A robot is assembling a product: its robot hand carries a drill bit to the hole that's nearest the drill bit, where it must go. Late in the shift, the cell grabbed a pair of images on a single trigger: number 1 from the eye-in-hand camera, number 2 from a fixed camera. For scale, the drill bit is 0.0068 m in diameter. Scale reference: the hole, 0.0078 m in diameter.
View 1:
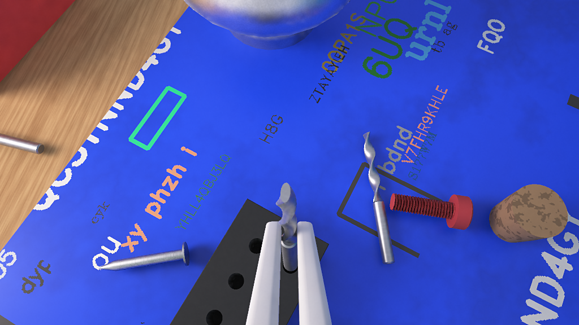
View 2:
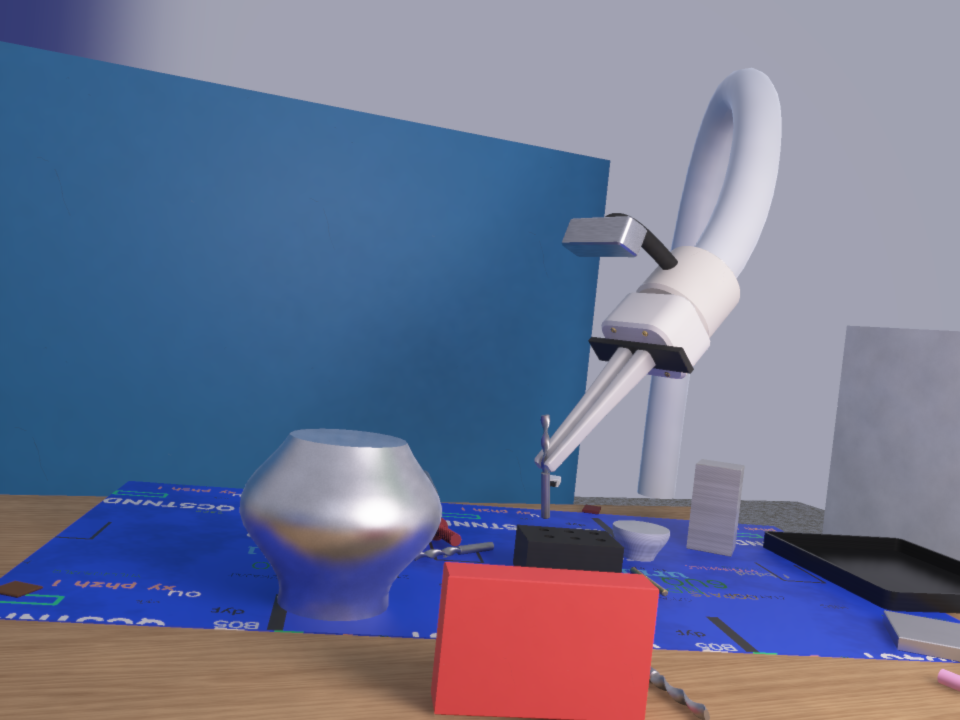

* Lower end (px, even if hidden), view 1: (290, 264)
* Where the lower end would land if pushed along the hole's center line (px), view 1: (290, 266)
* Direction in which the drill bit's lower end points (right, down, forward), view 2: [0.01, 0.99, 0.17]
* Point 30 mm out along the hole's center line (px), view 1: (291, 258)
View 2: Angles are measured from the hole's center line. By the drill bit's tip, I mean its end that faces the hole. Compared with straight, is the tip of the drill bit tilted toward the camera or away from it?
The tip is tilted 8° away from the camera.
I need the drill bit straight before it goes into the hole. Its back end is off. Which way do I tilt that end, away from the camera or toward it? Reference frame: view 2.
Away from the camera.
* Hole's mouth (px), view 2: (543, 529)
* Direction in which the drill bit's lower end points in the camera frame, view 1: [0.03, 0.50, 0.87]
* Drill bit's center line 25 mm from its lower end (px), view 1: (289, 247)
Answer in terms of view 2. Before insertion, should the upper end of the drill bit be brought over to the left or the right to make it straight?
right
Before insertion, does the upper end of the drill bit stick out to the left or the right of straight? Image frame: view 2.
left
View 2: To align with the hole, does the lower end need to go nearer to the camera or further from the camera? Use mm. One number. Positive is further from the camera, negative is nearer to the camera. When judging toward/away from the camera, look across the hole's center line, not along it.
-0.2
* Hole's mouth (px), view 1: (290, 265)
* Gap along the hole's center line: 9.2 mm
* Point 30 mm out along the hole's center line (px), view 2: (548, 490)
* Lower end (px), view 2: (545, 517)
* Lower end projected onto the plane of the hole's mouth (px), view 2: (544, 529)
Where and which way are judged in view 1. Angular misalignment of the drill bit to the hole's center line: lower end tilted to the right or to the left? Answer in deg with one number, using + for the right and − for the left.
2
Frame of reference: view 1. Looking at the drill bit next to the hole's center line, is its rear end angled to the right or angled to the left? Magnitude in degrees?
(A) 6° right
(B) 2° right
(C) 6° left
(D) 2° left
D
